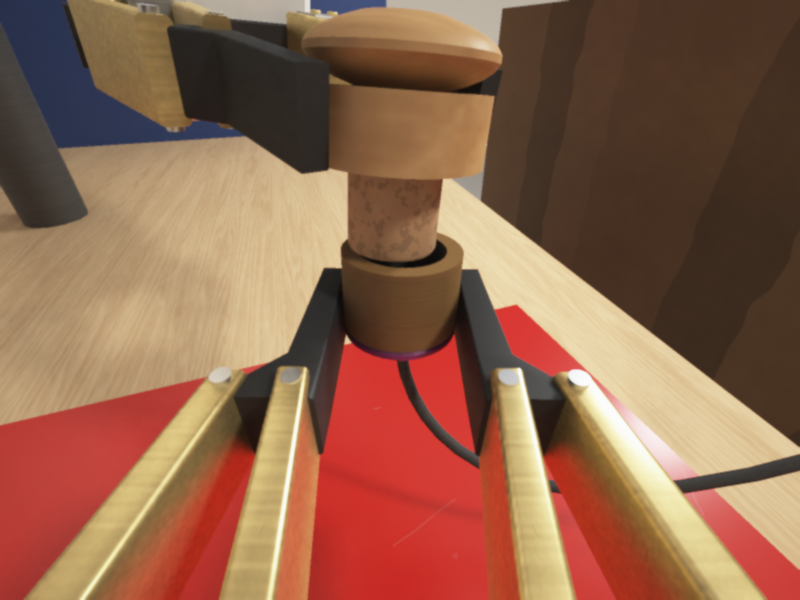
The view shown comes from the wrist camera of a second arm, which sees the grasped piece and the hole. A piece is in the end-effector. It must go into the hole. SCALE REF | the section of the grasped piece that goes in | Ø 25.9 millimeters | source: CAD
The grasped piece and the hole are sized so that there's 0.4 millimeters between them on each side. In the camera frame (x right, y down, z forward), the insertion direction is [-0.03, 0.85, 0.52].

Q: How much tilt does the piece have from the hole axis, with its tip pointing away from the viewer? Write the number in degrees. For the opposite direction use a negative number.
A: -2
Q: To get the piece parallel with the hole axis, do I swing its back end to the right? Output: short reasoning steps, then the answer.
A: Tip at (391, 245)
50 mm back along its center line: (403, 43)
If it were straight, that would be at (395, 42)
The difference has a component of 8.0 px to the right
At about 4.32 px/mm, that's 8.0 / 4.32 = 1.9 mm
Its back end leans asin(1.9 / 50) = 2° that way, so its tip points to the left
Answer: No
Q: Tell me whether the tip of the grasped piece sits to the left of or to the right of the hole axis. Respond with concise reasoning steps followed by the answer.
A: Tip at (391, 245), hole at (402, 248)
Gap along the axis ≈ 0.8 mm
Pushed straight in, it lands at (391, 247)
Its miss has a component of 10.8 px to the left
Scale that way ≈ 3.35 px/mm
Offset = 10.8 / 3.35 = 3.2 mm
Answer: Left
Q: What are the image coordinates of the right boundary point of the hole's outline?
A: (447, 249)
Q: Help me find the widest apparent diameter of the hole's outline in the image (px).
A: 90 px
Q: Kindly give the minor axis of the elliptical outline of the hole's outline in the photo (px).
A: 36 px
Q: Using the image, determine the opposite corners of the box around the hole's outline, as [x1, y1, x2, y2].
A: [357, 232, 447, 268]
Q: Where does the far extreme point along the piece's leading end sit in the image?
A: (392, 231)
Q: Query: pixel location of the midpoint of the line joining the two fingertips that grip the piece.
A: (412, 116)
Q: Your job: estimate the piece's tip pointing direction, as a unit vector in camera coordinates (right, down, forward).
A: [-0.07, 0.87, 0.49]
